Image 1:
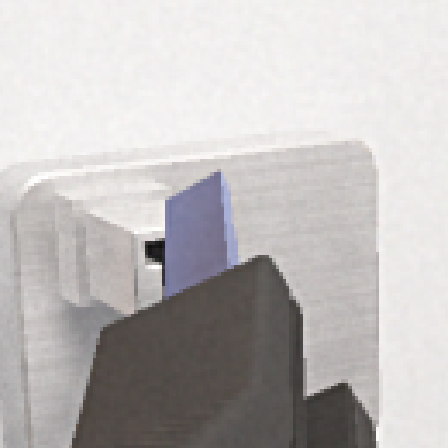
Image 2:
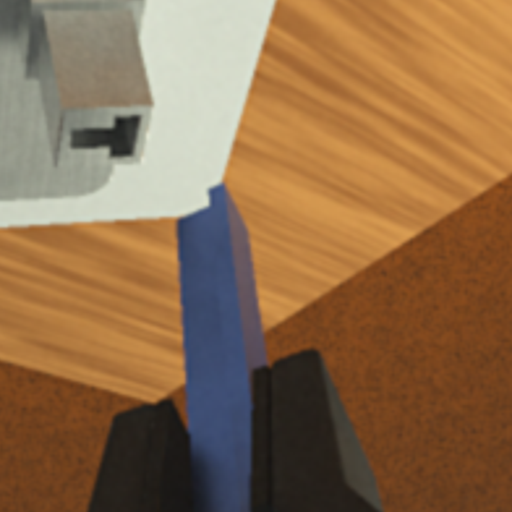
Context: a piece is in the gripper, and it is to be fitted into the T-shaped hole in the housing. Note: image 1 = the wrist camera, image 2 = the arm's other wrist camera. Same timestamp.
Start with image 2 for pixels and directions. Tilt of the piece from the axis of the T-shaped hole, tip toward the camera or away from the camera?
Away
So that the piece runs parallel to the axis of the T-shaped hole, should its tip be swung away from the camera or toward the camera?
Toward
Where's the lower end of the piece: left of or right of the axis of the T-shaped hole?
Right
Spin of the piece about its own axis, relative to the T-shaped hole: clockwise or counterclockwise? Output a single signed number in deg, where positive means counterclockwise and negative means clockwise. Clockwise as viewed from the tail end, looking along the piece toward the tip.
31
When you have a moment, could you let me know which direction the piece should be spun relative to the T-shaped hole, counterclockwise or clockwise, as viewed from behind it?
Clockwise
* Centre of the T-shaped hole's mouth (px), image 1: [176, 270]
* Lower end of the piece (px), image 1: [208, 210]
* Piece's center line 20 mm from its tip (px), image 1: [212, 268]
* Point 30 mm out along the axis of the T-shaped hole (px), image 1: [264, 310]
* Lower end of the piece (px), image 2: [208, 217]
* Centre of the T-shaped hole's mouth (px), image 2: [103, 139]
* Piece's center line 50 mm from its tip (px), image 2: [227, 413]
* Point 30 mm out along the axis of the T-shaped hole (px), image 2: [135, 295]
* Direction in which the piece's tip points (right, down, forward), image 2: [-0.06, -0.57, 0.82]
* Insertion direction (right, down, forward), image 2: [-0.20, -0.86, 0.46]
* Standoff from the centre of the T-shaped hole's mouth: 19 mm
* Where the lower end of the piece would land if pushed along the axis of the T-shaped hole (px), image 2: [186, 124]
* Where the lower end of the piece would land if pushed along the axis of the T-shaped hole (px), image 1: [156, 191]
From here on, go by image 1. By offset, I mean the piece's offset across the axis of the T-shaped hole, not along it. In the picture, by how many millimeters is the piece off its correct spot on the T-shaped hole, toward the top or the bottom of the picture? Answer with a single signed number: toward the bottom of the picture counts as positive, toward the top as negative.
-10 mm
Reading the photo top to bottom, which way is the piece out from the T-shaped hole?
Toward the top
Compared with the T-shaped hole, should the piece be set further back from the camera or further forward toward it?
Further back
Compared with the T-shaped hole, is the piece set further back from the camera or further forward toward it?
Further forward
